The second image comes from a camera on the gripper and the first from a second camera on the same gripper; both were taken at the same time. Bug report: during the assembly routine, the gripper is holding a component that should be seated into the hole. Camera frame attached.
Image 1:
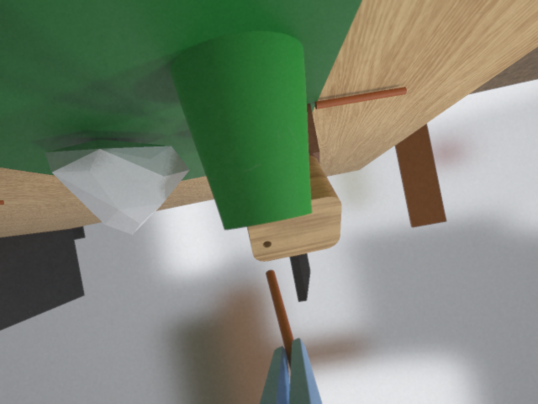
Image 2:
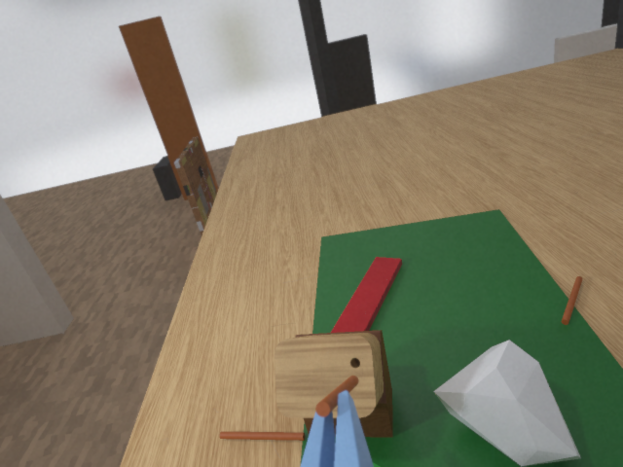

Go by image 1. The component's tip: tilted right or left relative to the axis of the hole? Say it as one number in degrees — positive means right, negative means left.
-1
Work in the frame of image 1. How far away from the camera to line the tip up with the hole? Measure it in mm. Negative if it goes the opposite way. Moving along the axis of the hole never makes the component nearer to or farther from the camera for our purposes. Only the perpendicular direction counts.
6.3
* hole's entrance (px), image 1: (267, 244)
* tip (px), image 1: (270, 272)
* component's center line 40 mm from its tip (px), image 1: (286, 334)
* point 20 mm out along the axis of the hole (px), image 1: (273, 268)
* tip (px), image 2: (353, 380)
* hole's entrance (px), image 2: (355, 363)
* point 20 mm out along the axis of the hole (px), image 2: (349, 366)
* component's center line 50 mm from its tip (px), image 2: (332, 400)
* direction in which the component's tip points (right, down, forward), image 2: [0.26, 0.18, 0.95]
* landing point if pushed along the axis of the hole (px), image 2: (361, 374)
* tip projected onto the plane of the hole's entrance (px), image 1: (261, 238)
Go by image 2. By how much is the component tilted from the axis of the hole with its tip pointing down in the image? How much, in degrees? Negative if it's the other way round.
-1
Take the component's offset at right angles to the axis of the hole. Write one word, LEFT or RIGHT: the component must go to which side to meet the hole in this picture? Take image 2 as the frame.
LEFT
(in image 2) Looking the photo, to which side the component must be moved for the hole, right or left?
Left
